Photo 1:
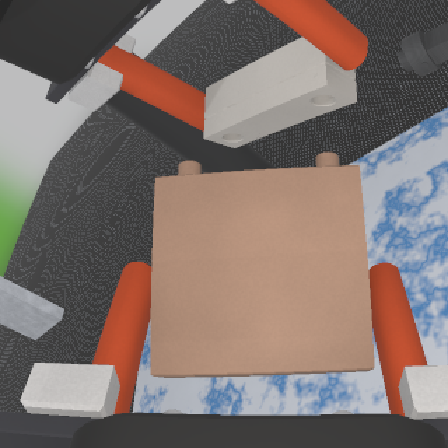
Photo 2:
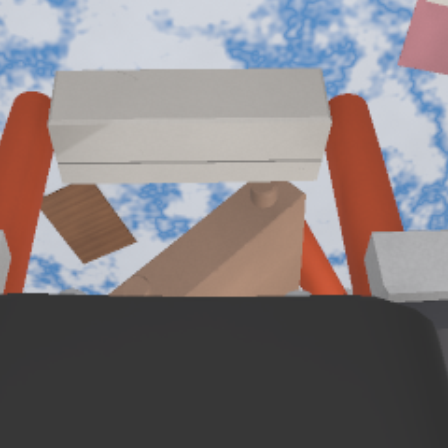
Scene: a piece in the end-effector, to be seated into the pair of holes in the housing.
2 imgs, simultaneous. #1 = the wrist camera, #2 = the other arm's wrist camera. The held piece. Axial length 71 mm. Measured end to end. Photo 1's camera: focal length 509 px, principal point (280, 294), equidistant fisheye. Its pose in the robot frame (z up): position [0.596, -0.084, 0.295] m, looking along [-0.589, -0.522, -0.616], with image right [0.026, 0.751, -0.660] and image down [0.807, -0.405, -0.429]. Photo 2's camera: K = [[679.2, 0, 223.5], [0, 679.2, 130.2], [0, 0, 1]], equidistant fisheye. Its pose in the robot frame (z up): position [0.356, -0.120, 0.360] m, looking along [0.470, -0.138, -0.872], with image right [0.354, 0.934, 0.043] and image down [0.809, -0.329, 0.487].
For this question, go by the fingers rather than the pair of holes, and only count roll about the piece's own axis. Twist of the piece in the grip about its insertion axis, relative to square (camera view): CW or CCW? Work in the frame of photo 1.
CCW

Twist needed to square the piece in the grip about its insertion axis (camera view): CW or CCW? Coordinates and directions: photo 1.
CW

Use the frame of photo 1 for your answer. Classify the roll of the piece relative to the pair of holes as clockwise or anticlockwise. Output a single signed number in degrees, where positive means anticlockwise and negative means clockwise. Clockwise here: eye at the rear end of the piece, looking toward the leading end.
-41

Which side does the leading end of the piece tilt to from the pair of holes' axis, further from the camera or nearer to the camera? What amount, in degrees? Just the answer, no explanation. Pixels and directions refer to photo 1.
7° further

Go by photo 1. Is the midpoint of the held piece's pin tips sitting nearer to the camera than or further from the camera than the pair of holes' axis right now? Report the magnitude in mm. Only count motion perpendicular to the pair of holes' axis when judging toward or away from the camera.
10.4 mm nearer

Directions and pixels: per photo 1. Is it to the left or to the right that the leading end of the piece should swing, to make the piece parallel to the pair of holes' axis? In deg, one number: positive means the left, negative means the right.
-1

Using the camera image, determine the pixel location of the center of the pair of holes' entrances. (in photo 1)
(274, 120)

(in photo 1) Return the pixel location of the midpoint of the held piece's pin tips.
(257, 159)

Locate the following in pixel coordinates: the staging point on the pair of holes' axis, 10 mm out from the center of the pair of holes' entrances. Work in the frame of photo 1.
(274, 145)

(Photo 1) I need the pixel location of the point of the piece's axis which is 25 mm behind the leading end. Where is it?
(259, 229)

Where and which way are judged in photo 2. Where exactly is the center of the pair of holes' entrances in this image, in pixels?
(189, 155)

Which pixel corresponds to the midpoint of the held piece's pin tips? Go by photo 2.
(202, 233)

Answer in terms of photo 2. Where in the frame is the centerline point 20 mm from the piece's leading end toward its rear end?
(208, 270)

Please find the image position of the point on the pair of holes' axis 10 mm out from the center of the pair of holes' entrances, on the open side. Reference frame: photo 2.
(189, 178)

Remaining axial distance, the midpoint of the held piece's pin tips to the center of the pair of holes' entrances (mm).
19.3 mm

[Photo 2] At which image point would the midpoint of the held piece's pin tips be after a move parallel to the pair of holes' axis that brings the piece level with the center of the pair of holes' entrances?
(203, 193)

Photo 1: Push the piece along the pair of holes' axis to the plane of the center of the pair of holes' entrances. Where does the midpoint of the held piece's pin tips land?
(257, 108)

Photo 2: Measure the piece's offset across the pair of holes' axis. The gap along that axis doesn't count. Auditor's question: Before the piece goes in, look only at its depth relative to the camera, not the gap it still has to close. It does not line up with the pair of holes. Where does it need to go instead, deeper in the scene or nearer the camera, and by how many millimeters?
Deeper in the scene, 11.4 mm

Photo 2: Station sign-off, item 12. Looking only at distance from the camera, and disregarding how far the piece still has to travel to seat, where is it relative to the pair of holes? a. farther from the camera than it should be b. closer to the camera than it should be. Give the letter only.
b
